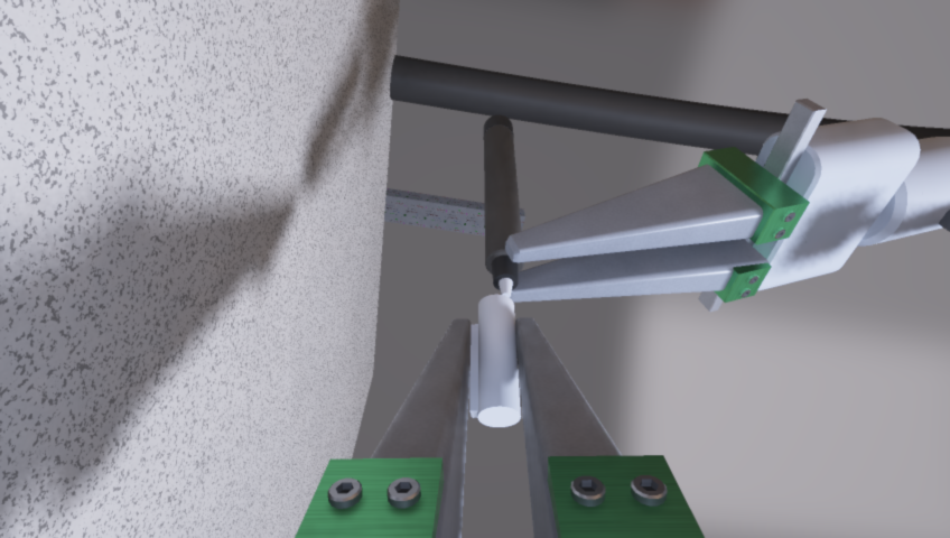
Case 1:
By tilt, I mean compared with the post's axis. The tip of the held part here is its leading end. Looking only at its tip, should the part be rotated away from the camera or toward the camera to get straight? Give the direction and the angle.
Away from the camera, 2°
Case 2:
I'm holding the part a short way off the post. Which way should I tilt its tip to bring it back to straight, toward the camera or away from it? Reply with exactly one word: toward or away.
away
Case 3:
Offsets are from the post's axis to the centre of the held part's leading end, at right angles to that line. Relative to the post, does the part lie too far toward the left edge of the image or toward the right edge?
It lies too far toward the left edge.
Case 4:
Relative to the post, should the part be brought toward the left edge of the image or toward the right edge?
It should be brought toward the right edge.
